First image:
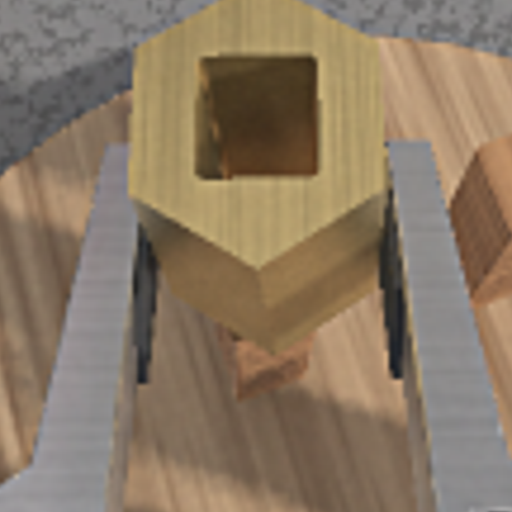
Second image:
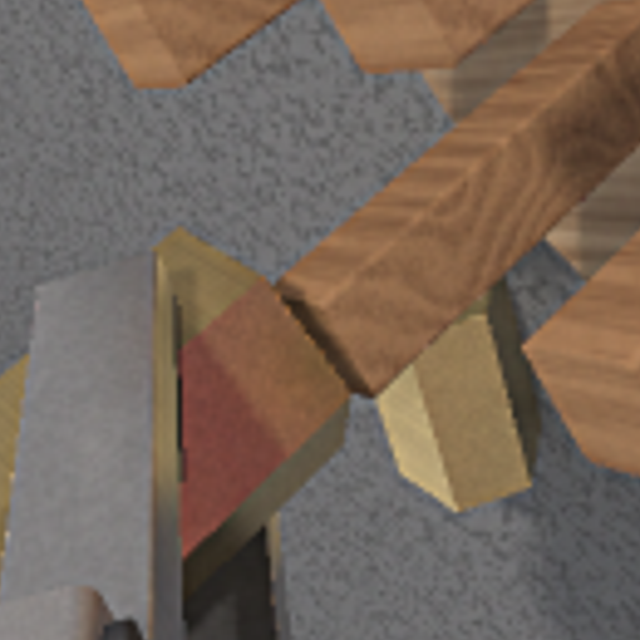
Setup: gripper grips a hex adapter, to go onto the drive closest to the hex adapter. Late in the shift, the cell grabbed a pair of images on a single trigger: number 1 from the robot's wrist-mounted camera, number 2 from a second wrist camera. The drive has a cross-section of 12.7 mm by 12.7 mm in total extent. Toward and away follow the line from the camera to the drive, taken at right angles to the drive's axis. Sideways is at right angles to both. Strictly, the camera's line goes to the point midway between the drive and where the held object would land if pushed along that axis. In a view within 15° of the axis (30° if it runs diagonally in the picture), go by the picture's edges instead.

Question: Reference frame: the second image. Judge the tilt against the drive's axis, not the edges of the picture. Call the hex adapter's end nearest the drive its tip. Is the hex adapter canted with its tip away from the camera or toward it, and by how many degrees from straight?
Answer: Tip toward the camera, 3°
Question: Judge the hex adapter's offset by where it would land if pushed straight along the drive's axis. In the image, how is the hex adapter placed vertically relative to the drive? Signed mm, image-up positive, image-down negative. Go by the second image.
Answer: +4.7 mm
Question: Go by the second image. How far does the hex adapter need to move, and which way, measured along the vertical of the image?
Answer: 4.7 mm toward the bottom
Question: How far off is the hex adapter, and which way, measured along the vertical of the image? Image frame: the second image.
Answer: 4.7 mm toward the top
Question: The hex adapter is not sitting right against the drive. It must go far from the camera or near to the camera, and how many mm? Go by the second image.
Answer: Near to the camera, by 2.7 mm.
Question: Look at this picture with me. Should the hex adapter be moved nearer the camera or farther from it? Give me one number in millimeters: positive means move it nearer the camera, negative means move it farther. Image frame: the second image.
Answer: +2.7 mm
